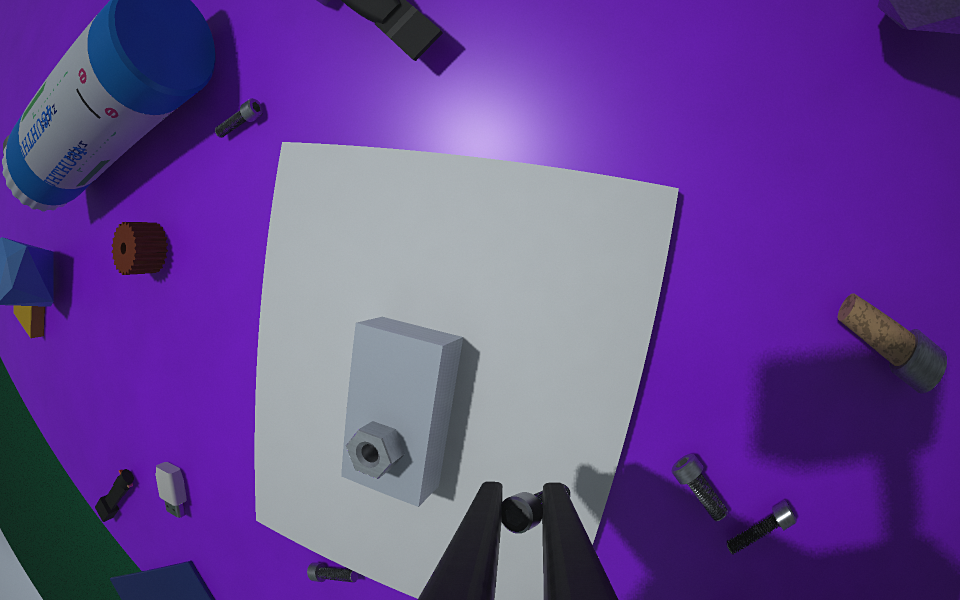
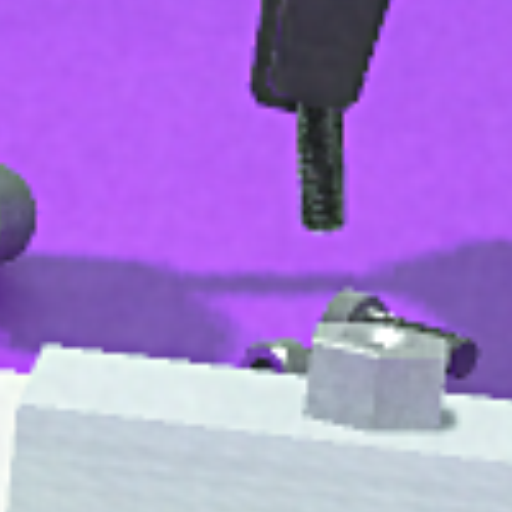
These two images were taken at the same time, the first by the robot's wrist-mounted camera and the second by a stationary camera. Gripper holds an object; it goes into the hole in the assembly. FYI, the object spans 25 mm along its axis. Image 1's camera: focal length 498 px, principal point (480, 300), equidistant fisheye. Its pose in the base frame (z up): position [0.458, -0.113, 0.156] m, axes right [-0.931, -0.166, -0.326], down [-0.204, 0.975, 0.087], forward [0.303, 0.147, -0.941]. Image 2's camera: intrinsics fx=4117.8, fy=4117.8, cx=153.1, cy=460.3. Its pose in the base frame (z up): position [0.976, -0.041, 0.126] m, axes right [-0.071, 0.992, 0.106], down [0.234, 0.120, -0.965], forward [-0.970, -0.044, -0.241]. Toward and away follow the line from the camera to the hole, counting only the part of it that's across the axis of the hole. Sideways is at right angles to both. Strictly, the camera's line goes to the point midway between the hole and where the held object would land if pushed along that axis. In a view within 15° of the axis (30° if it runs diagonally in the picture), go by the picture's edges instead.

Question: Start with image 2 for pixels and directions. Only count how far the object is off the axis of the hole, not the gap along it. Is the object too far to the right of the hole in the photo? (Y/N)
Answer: N

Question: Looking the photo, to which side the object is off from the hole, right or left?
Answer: Left
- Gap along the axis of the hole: 1.1 mm
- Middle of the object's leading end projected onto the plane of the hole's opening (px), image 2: (322, 231)
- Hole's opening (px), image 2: (380, 338)
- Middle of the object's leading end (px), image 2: (323, 222)
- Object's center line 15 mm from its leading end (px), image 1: (534, 506)

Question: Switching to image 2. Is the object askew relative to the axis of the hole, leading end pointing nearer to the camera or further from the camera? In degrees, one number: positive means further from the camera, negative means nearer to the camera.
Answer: +19

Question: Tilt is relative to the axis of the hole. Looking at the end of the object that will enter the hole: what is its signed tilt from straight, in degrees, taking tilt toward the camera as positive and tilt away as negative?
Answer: -19°
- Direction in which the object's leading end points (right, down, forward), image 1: [0.58, 0.11, 0.81]
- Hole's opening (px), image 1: (367, 454)

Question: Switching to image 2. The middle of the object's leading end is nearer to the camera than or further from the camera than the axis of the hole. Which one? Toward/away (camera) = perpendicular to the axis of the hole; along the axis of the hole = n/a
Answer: Further
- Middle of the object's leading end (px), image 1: (561, 493)
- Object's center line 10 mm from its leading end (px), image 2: (320, 152)

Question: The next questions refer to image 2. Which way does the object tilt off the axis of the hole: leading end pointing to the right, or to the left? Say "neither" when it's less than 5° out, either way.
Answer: Right

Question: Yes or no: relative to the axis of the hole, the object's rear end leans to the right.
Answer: No
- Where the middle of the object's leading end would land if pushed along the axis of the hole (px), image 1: (562, 491)
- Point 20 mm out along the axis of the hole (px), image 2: (402, 162)
